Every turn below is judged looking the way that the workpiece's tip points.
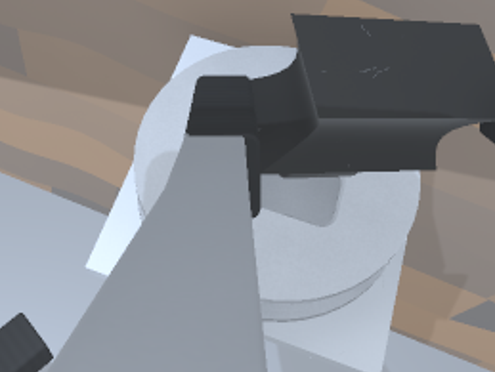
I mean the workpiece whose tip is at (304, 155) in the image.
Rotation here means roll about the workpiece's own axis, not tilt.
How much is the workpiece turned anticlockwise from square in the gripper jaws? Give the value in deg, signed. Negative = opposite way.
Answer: +10
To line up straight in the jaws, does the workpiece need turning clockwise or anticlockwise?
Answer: Clockwise
